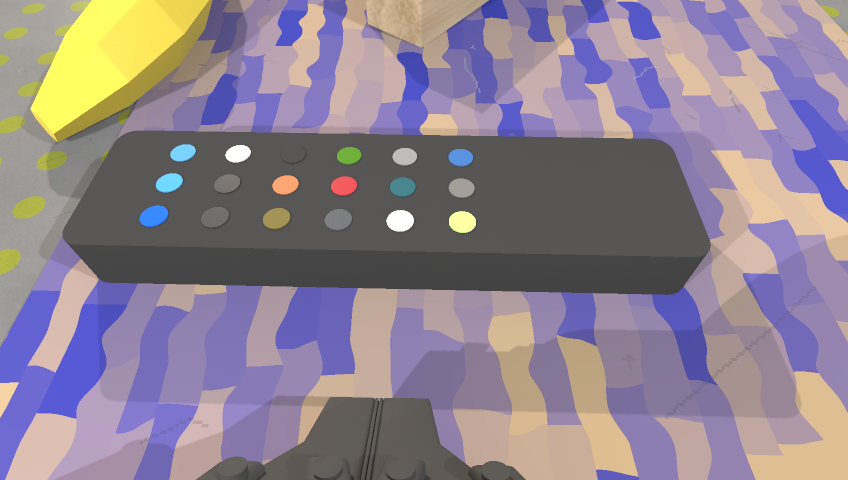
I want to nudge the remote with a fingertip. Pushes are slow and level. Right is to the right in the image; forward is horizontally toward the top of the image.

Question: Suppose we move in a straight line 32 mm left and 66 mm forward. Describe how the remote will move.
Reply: It slides, and turns clockwise by about 20° (seen from above).

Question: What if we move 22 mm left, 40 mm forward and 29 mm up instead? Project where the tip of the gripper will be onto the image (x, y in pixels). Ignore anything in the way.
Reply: (278, 192)

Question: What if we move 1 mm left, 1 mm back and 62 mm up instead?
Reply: (331, 260)

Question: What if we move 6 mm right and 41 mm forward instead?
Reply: (412, 269)

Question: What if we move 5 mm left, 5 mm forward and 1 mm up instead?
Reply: (357, 402)
